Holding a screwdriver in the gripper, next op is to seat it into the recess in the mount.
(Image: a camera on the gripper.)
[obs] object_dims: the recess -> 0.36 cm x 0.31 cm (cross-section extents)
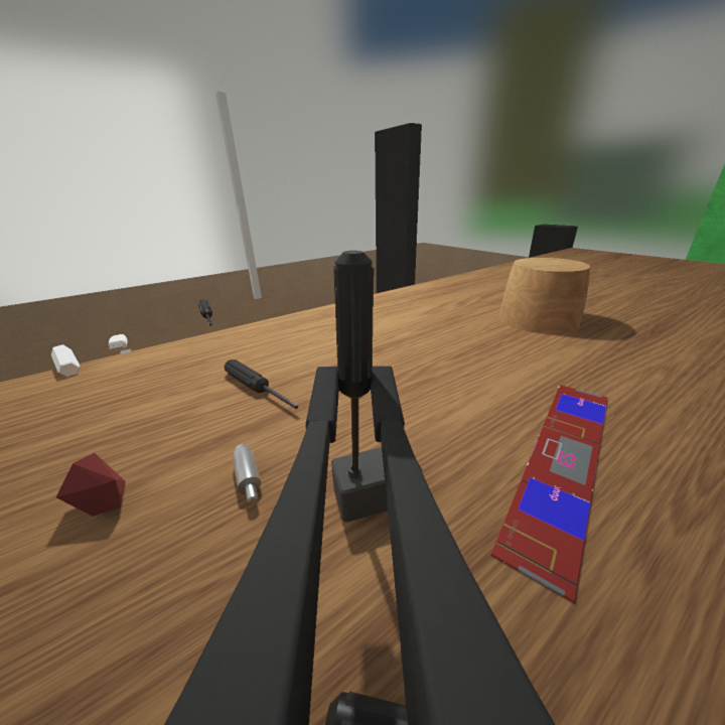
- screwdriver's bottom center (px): (355, 470)
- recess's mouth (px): (354, 467)
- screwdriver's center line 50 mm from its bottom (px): (354, 379)
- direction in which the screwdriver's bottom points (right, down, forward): [0.00, 0.89, 0.45]
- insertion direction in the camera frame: [0.03, 0.89, 0.46]
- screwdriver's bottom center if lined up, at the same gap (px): (354, 466)
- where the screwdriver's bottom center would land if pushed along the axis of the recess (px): (355, 472)

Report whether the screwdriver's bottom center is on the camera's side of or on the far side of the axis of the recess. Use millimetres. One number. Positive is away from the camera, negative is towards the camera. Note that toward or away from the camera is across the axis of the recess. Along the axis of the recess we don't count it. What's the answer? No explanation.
-2.7

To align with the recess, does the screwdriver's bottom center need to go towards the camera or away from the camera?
away

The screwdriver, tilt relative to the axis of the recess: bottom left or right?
left

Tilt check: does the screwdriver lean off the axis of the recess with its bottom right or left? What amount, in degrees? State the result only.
left, 2°

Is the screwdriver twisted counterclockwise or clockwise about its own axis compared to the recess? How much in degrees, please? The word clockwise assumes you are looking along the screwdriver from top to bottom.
Can't tell exactly from this view: probably between 50° clockwise and 5° clockwise. I'd look again from closer, or from another side.

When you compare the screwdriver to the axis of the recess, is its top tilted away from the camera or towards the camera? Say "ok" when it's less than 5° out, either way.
ok

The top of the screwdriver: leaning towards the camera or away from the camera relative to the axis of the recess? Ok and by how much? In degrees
0°

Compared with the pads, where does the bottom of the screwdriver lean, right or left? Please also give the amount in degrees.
0°
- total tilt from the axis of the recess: 2°
